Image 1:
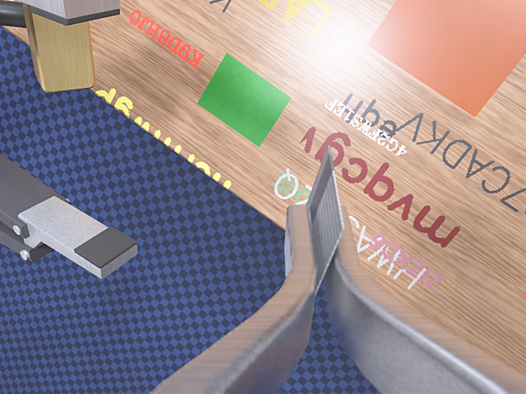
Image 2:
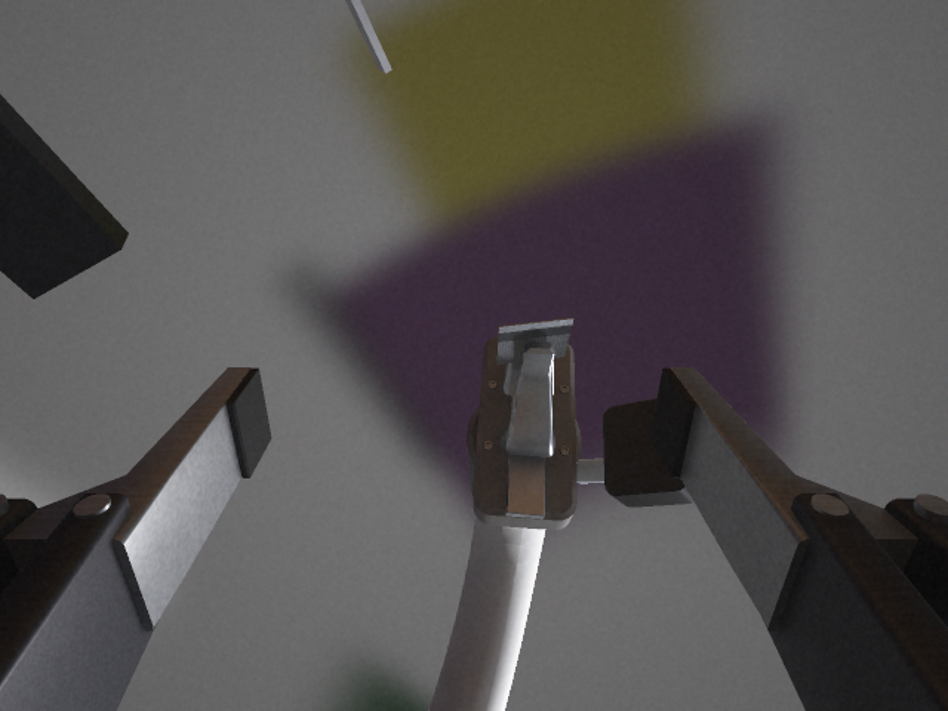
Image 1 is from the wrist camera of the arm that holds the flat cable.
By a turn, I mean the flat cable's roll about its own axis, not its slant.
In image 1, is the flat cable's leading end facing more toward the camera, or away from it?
away

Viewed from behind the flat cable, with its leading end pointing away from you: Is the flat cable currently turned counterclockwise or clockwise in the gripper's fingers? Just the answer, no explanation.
clockwise
